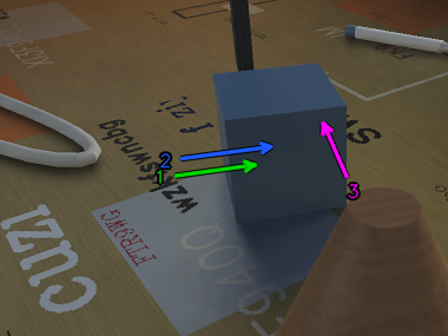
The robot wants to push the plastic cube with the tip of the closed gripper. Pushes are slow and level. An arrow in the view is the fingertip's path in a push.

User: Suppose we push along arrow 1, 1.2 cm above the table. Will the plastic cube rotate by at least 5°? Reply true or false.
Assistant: false

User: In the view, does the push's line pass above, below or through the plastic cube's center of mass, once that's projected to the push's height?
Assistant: Through it

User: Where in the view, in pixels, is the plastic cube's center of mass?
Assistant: (279, 139)

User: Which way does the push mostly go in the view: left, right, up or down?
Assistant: right

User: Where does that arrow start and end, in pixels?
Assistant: From (176, 175) to (254, 164)
